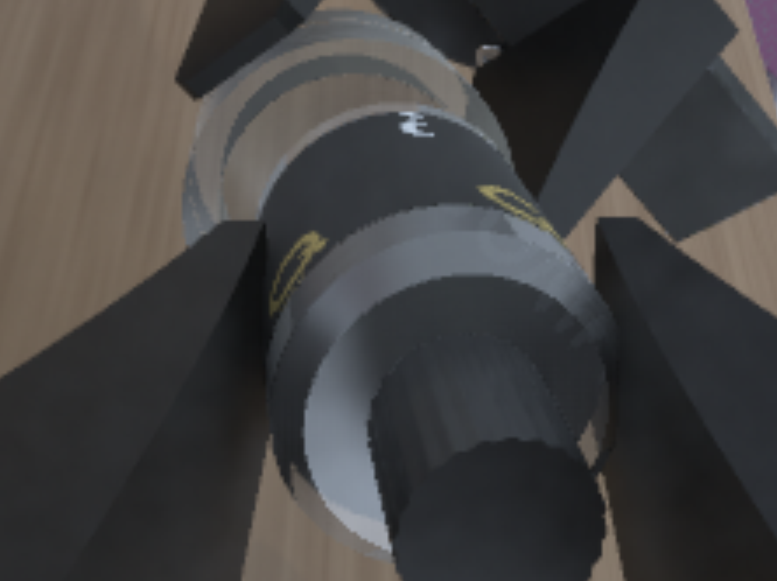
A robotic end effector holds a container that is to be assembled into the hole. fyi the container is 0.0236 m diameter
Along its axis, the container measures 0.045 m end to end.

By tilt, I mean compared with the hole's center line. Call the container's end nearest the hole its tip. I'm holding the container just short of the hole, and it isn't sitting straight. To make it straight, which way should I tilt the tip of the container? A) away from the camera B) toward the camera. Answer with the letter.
A

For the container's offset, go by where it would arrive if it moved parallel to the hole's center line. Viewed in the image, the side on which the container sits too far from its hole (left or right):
Right
